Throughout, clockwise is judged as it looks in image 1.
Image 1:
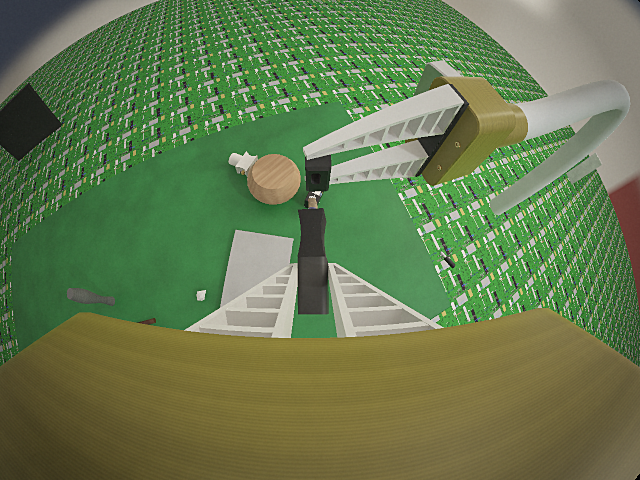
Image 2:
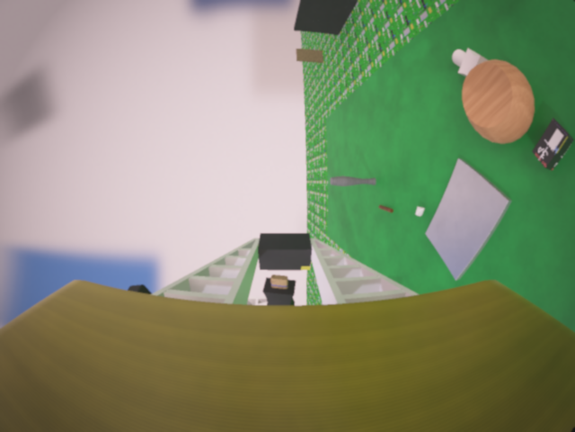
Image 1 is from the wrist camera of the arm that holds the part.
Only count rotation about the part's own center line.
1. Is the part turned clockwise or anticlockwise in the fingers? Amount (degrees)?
Anticlockwise, 7 degrees

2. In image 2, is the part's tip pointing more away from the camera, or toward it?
Toward
